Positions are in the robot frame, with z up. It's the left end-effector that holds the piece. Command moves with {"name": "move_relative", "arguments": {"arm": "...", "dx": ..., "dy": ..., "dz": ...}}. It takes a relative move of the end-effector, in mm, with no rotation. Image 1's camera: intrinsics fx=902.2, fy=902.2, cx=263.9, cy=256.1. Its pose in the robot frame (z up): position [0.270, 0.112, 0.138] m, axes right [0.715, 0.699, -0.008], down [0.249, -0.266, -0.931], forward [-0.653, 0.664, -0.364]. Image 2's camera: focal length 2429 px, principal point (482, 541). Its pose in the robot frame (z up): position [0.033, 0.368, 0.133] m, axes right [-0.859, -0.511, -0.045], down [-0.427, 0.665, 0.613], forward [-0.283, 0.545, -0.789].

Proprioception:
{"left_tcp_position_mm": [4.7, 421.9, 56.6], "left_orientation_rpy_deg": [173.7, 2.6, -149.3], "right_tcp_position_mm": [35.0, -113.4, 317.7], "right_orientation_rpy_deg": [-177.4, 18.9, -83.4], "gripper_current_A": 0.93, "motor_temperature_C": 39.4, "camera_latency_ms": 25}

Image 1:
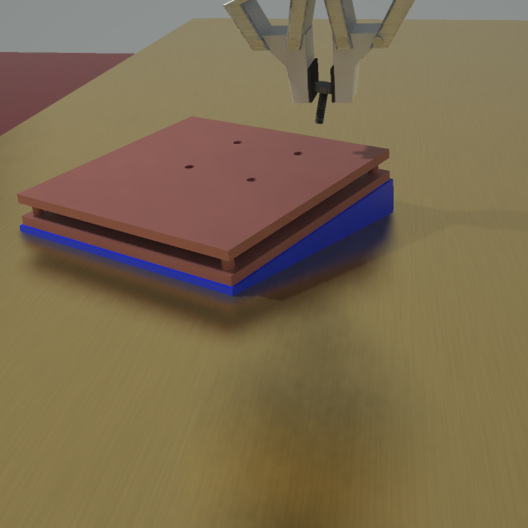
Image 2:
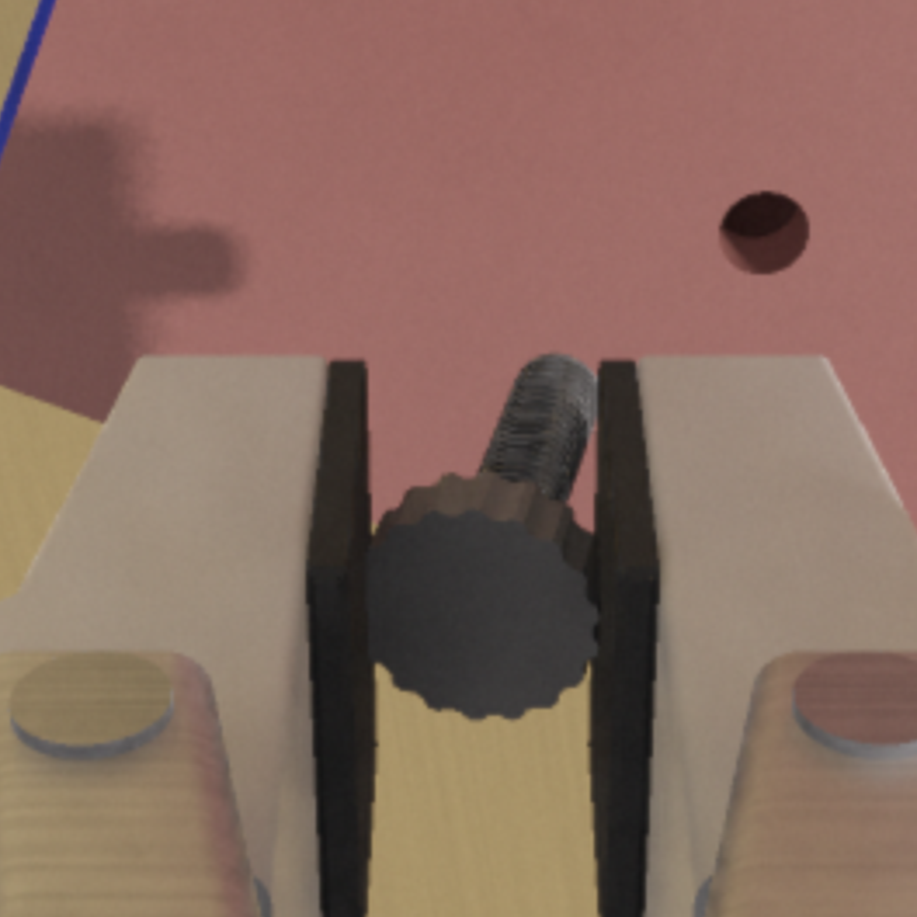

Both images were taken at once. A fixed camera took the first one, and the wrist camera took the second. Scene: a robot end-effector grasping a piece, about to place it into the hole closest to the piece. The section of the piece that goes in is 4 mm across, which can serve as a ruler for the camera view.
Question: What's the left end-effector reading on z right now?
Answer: 56.6 mm
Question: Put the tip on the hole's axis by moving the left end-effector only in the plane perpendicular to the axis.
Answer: {"name": "move_relative", "arguments": {"arm": "left", "dx": -8.6, "dy": -6.0, "dz": -0.5}}
